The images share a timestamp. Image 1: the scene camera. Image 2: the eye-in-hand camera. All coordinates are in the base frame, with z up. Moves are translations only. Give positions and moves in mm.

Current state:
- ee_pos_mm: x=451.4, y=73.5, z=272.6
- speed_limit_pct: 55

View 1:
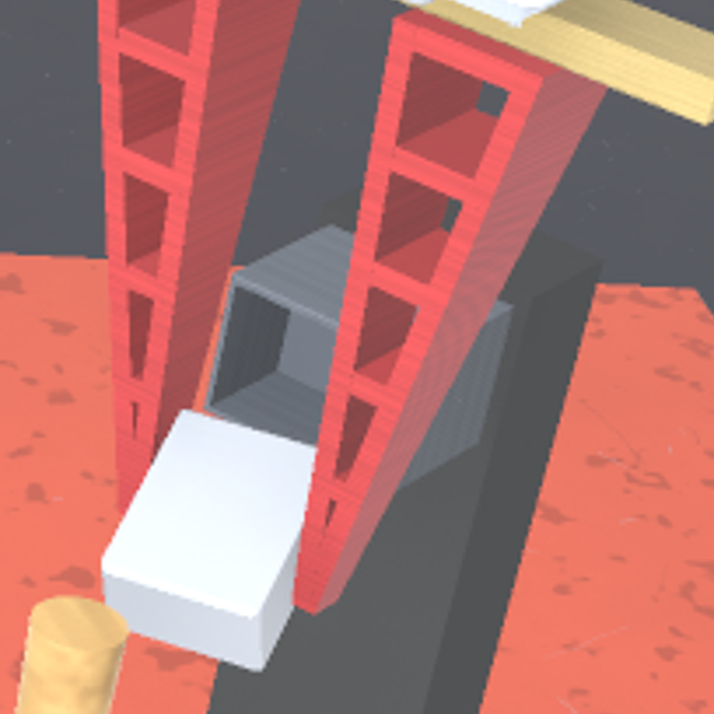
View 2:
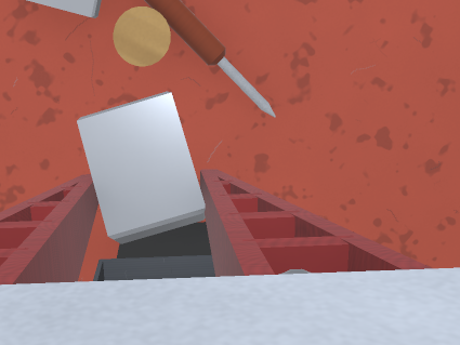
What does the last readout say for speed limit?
55%
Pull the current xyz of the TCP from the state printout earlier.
x=451.4, y=73.5, z=272.6
